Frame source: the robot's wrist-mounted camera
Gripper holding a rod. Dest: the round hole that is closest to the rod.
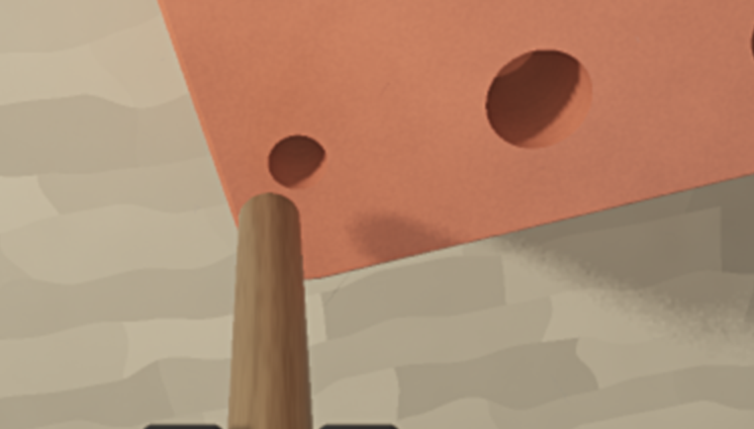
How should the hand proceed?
Shift the rod 5.1 mm to the right and 5.1 mm nearer to the camera. Then guide it straight in.
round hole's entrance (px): x=297, y=162
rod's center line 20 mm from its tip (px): x=269, y=282
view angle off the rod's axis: 29.6°
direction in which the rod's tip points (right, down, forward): [0.00, -0.49, 0.87]
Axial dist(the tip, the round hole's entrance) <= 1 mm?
no
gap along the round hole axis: 9.6 mm
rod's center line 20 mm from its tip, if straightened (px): x=269, y=280
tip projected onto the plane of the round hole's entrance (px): x=269, y=189
